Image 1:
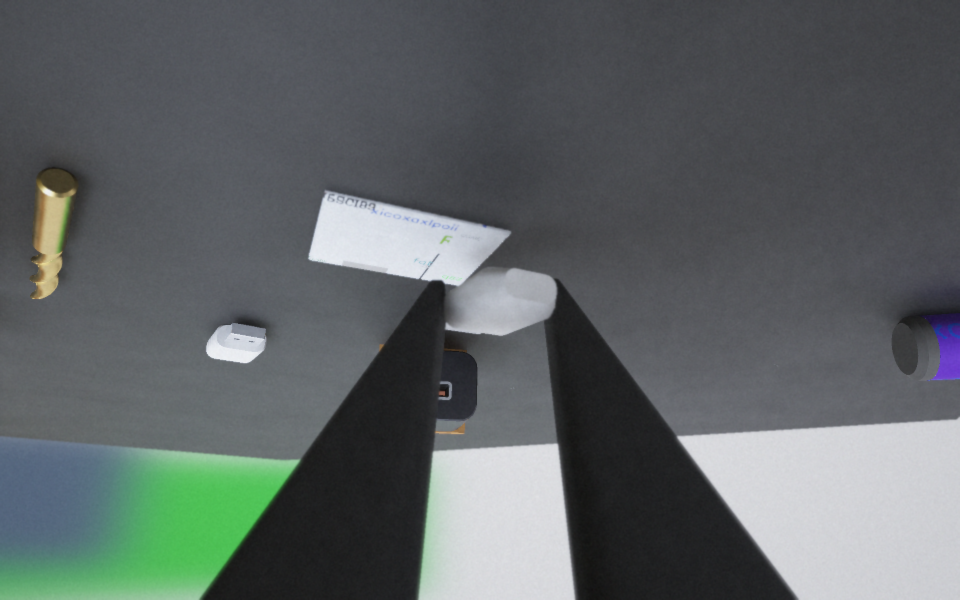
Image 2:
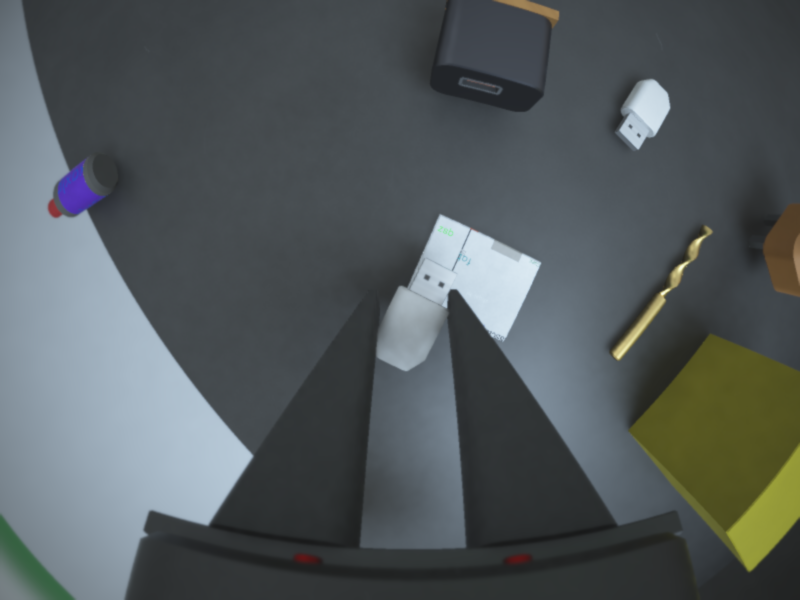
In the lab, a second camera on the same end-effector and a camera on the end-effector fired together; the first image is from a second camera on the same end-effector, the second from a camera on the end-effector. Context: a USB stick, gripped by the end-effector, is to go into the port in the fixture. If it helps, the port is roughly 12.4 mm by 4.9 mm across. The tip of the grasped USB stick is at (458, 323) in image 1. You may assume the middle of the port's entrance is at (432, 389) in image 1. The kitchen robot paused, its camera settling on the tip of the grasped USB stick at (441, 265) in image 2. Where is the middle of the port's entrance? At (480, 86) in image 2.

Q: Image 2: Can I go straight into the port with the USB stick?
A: No. Tilt the USB stick's rear end 14 degrees right and 7 degrees farther from the camera, pivoting on its tip. Shift the USB stick 1 mm right and 5 mm closer to the camera. Then slide it straight in.
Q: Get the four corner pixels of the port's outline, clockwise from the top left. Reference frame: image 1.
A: (415, 382), (449, 384), (448, 397), (415, 395)
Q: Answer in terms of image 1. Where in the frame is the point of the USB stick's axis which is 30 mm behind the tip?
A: (514, 294)
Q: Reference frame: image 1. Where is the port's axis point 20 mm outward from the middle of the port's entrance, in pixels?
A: (438, 377)
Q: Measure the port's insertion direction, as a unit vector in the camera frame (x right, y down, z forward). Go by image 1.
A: [-0.18, 0.35, 0.92]
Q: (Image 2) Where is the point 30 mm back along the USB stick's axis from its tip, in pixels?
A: (401, 345)
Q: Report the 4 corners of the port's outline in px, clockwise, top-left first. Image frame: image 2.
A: (463, 78), (499, 88), (496, 93), (461, 84)
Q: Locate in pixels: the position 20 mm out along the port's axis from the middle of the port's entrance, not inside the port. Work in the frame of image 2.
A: (470, 139)
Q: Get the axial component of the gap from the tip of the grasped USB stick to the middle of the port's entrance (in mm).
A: 63 mm
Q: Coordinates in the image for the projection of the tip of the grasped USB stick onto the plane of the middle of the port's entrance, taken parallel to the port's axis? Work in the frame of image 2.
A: (476, 91)
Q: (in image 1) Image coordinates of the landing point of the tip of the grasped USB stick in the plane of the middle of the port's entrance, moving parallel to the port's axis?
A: (433, 376)
